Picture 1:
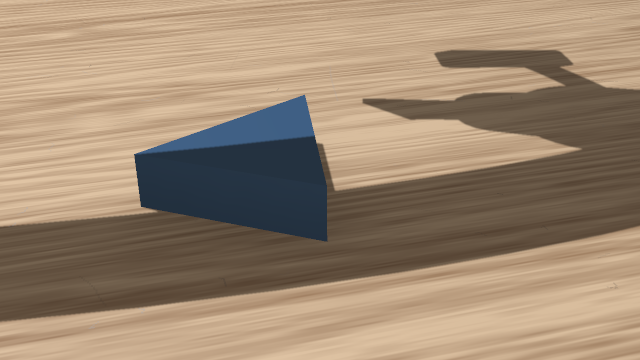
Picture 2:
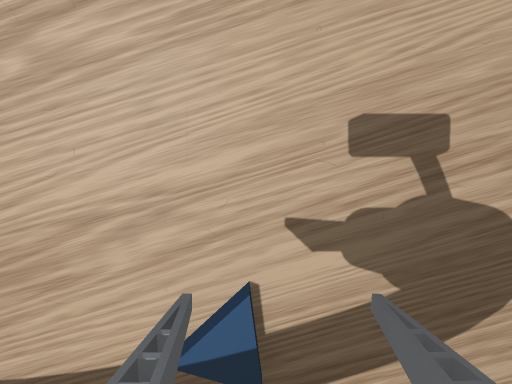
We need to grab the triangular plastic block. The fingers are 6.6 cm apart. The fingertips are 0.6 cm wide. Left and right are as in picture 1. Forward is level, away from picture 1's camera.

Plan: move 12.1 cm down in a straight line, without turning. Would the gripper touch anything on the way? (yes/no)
no
